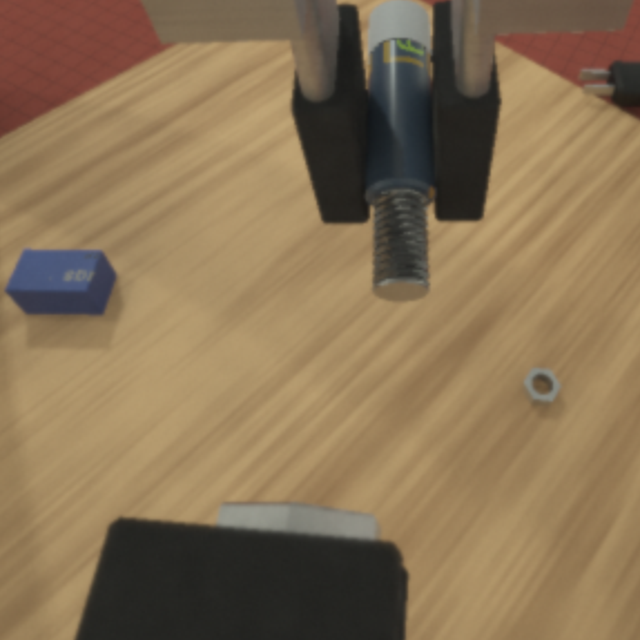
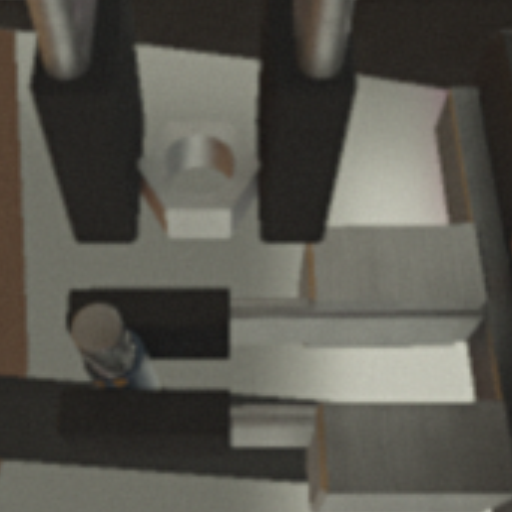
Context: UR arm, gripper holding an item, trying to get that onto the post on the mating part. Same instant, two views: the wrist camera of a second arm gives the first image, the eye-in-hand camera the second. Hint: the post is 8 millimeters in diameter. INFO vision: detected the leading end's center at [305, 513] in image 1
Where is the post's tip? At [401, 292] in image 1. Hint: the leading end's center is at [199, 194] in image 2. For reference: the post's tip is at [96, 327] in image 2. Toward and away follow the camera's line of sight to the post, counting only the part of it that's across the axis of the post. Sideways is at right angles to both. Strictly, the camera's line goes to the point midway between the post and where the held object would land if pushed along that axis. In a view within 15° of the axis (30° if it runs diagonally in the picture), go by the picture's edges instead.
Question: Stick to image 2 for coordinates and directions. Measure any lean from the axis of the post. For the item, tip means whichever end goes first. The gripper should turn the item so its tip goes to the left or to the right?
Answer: So the tip goes to the right.

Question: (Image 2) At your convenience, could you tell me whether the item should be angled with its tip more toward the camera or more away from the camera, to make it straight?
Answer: Away

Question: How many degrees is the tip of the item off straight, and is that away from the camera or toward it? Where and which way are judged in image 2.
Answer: 3°, toward the camera

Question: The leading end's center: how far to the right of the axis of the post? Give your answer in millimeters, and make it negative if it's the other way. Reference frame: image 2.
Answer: 19.6

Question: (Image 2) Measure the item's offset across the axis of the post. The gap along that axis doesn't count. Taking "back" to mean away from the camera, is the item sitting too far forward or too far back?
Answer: too far back

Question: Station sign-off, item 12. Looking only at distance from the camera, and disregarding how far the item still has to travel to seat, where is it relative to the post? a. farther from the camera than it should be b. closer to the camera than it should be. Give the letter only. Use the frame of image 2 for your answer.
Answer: a

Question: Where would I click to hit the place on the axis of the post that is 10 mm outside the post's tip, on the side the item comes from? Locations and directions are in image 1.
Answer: [401, 369]

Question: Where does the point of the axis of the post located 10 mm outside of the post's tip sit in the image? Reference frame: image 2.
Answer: [82, 303]

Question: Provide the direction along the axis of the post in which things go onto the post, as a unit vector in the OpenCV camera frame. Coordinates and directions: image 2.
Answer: [0.09, 0.46, 0.88]

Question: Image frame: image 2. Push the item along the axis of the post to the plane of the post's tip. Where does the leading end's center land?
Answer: [214, 276]

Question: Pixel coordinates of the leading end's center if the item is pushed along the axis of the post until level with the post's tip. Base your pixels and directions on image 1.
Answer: [323, 234]
